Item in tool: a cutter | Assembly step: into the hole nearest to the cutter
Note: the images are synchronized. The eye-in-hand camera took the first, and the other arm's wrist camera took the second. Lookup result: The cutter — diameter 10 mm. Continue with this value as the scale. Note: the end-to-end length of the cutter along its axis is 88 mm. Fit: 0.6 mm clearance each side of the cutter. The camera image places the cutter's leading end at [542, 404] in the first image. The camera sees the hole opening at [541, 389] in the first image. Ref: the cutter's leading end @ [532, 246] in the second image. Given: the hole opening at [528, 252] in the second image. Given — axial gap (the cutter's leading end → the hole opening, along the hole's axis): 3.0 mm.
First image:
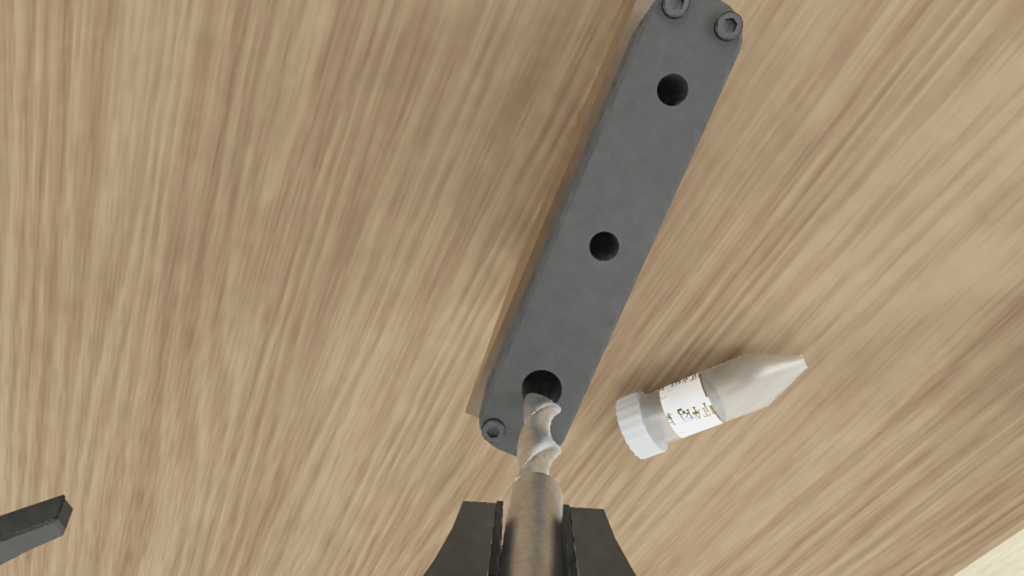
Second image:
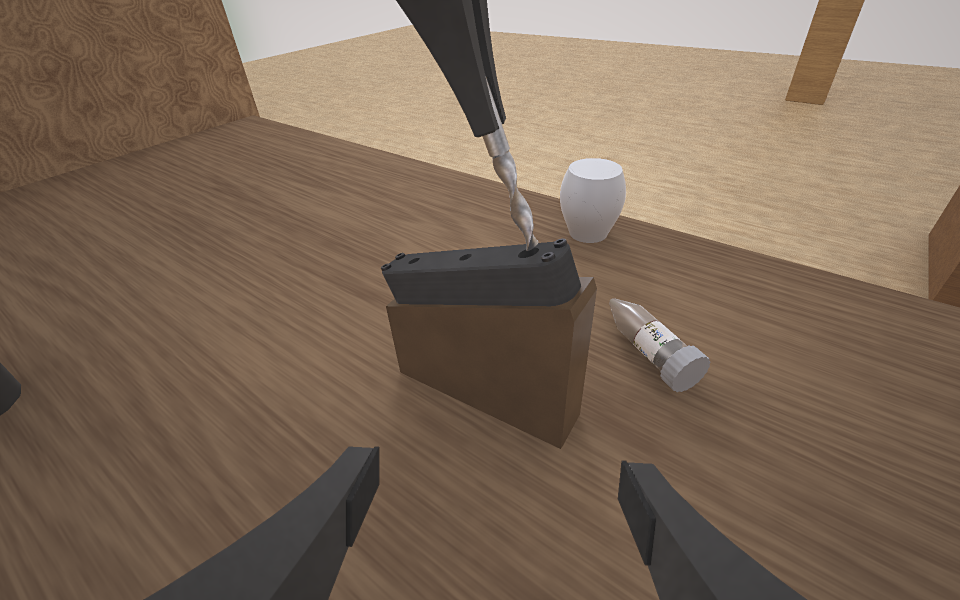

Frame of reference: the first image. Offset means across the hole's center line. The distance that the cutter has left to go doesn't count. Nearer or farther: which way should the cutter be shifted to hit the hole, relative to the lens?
Nearer
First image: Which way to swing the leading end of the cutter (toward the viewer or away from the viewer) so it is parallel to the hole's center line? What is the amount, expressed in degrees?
0°
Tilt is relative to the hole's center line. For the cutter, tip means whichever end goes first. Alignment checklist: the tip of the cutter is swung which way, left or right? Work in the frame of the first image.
right
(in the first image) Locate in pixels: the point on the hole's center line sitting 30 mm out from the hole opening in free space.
[543, 434]
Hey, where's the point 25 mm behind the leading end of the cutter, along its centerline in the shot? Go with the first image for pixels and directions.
[539, 442]
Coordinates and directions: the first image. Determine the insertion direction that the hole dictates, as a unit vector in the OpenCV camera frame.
[0.03, -0.17, 0.98]
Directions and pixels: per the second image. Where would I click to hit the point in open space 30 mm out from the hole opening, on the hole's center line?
[509, 198]
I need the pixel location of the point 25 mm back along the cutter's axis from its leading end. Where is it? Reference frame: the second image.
[516, 200]
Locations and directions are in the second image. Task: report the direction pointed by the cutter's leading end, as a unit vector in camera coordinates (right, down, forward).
[0.35, 0.82, 0.45]
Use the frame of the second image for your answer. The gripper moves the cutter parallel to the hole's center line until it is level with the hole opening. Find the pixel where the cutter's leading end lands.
[534, 251]
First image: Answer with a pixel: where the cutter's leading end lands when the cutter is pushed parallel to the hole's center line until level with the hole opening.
[542, 400]
